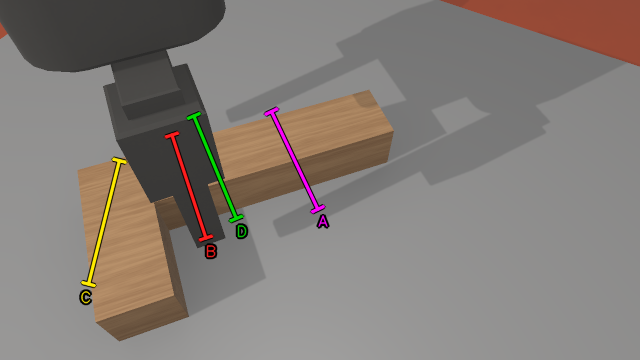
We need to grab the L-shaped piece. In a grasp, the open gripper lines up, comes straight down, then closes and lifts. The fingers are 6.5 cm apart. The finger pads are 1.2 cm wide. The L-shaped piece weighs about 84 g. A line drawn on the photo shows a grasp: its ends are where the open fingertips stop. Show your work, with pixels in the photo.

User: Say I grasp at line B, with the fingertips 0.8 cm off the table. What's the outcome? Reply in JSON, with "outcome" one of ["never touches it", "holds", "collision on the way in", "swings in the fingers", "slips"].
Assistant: Open fingertips: [171, 134] and [205, 237]
Way in: clear.
The fingers overlap it by 1.8 cm from their tips.
Width at the pads: 2.9 cm
Once gripped, the pads press on it head-on.
Weight: about 84 g
Center of mass: [221, 187], 1.7 cm horizontally from the middle of where it's gripped
The pads can hold that.
Answer: {"outcome": "holds"}
